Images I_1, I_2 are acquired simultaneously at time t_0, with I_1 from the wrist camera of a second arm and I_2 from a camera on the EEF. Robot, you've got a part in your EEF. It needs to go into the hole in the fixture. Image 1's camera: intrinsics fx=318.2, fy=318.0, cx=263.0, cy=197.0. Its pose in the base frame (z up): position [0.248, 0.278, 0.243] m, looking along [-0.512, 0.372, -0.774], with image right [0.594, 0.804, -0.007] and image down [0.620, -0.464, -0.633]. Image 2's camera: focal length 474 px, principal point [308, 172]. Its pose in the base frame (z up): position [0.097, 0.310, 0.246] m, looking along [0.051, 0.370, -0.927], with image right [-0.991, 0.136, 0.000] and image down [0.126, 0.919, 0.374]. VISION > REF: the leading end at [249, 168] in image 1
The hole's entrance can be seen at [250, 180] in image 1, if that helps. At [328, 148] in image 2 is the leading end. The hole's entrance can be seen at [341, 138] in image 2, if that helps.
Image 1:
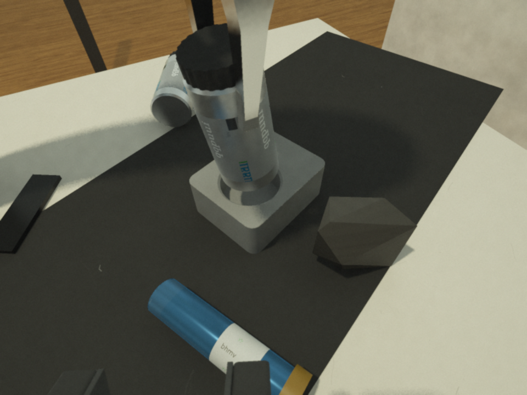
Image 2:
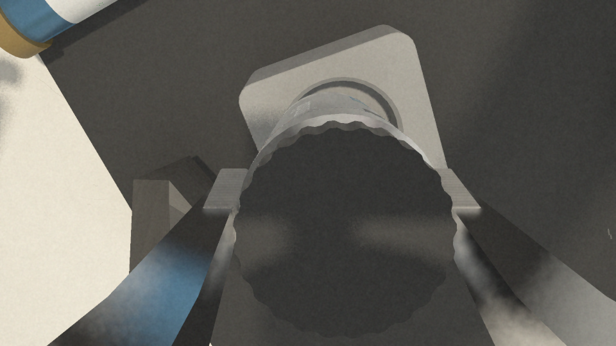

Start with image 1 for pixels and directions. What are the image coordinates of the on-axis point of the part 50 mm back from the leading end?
[236, 122]
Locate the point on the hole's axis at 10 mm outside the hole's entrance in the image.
[249, 172]
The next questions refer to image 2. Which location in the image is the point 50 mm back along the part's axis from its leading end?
[333, 176]
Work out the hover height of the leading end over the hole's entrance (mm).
21.4 mm
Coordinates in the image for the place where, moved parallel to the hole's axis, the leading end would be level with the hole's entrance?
[326, 133]
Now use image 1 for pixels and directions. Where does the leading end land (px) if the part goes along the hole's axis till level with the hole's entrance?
[250, 186]
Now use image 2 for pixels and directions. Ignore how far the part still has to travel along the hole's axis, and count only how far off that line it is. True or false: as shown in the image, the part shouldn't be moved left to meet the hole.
True
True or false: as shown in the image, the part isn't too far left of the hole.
False
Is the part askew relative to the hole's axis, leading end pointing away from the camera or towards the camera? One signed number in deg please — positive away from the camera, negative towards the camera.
9
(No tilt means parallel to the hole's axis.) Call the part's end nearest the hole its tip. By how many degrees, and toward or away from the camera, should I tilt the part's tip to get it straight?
9 degrees, toward the camera.
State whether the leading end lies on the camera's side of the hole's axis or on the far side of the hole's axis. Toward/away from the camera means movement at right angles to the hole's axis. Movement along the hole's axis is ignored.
Camera's side
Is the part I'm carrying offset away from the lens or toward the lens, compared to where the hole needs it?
It's offset toward the lens.
